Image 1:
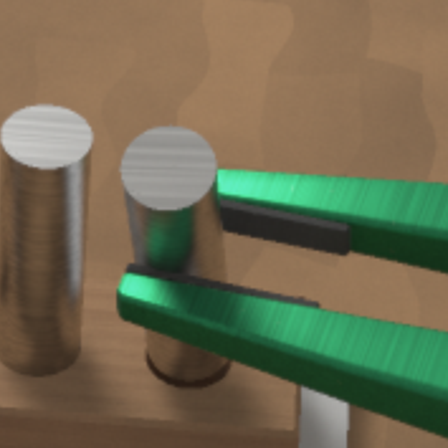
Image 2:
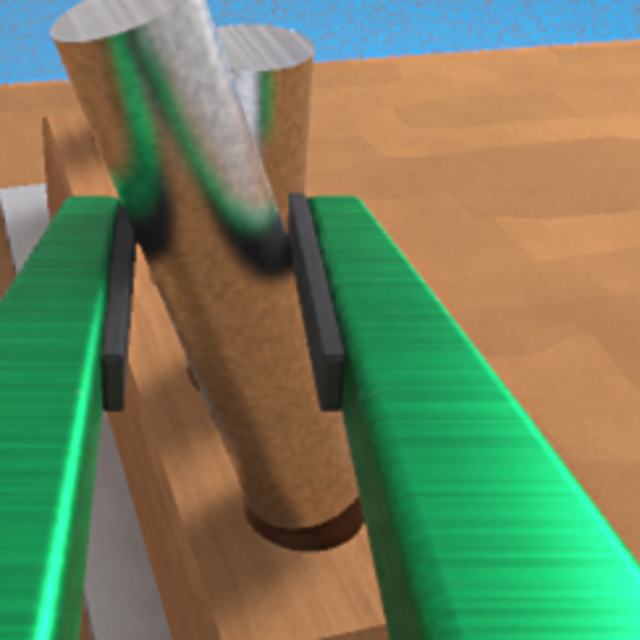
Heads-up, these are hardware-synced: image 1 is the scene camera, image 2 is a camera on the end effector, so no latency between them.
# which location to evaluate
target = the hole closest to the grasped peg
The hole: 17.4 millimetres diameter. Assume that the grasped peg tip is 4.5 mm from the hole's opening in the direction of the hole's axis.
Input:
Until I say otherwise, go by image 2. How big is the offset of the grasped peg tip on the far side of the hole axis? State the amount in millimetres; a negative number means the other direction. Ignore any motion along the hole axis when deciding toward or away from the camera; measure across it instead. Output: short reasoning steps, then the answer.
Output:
Image 2: tip at [305, 479], hole at [303, 503]
Image 1: tip at [189, 340], hole at [188, 356]
Let g be the gap along the axis, d the offset away from image 2's camera, and s the offset to the right in image 2
s ≈ 0.0 mm
In image 2 it looks 3.2 mm out along the axis: 0.7 g + 0.71 d = 3.2
In image 1 it looks -0.1 mm across the axis (right is positive): -0.93 d + 0.38 s = -0.1
Solving: g = 4.5 mm, d = 0.1 mm
Answer: +0.1
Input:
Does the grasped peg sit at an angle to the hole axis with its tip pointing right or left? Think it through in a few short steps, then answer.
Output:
Tip at [305, 479]
50 mm back along its center line: [188, 174]
If it were straight, that would be at [329, 157]
The difference has a component of 139.2 px left
At about 8.6 px/mm, that's 139.2 / 8.6 = 16.2 mm
Its back end leans asin(16.2 / 50) = 19° that way, so its tip points right
Answer: right
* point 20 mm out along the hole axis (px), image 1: [195, 286]
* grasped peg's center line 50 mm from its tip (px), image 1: [175, 224]
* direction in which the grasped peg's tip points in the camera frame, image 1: [0.06, 0.47, 0.88]
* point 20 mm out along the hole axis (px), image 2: [312, 391]
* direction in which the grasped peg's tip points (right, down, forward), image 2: [0.32, 0.84, 0.44]
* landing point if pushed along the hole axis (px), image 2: [303, 503]
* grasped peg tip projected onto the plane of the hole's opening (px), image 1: [188, 356]
